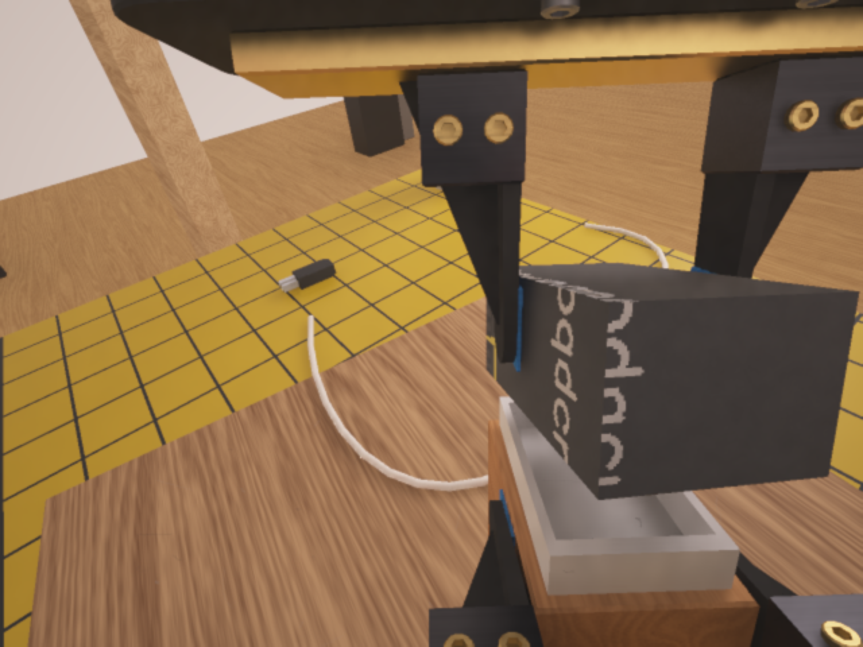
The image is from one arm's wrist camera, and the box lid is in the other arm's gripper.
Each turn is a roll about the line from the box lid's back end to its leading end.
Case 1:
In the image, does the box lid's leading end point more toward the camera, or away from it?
Away

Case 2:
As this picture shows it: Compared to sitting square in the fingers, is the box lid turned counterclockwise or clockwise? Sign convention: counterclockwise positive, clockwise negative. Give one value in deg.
8
